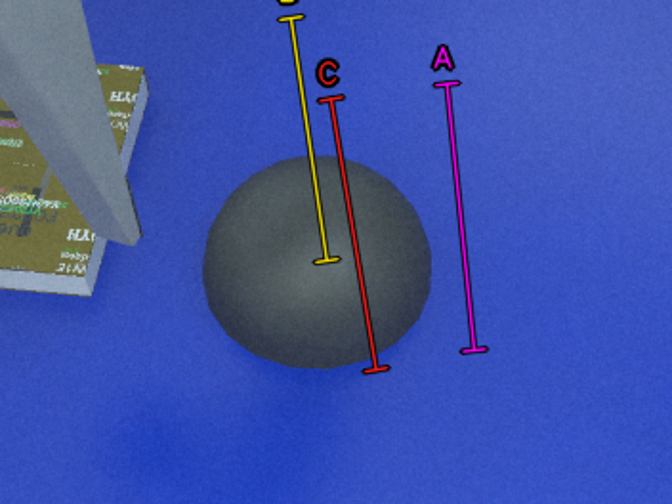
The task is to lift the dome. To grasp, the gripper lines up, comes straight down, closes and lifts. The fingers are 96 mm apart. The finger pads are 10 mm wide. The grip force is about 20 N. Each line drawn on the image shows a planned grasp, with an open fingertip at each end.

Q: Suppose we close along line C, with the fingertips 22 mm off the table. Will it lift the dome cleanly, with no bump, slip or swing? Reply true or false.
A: false
